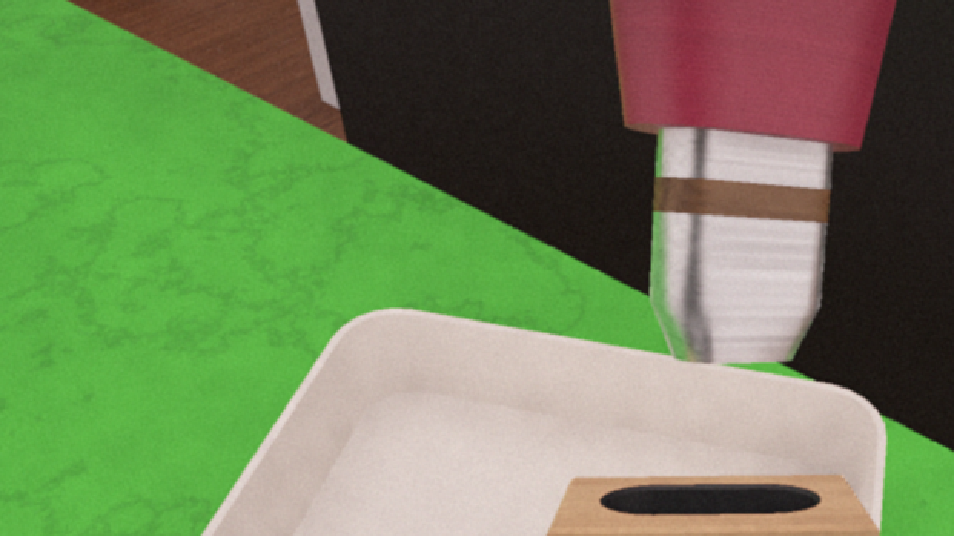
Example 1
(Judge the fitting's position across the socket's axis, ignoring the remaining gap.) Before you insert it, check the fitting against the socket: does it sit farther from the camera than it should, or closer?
Farther

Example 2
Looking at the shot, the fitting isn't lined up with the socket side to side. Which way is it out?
Right

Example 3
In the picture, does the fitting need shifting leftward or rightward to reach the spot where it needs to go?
It needs shifting leftward.

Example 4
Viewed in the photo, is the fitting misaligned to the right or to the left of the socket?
Right

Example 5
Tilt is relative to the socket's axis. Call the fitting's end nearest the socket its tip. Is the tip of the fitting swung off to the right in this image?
No.
